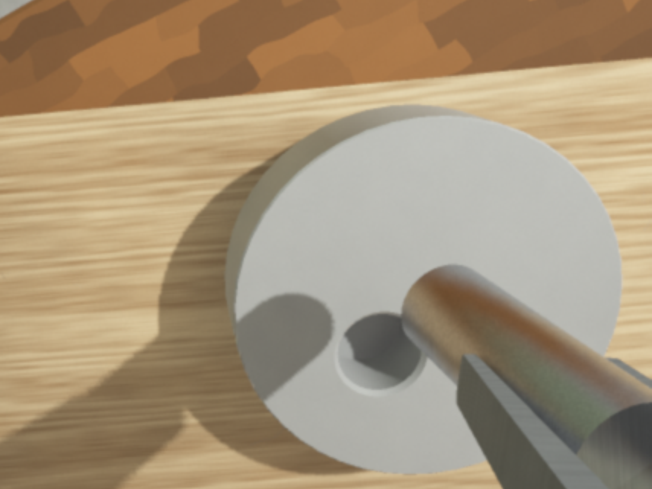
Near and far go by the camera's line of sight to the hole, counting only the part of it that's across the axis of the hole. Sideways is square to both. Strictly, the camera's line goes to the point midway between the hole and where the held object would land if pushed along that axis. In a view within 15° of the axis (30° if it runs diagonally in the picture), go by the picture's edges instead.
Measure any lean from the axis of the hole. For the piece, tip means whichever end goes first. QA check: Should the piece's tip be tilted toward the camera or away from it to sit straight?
The tip should be tilted 6° away from the camera.

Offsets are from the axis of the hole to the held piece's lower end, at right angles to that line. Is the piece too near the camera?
Yes

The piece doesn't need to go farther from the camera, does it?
Yes, it does.

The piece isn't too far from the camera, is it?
No, it isn't.

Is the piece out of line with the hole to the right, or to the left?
right

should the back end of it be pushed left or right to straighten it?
left
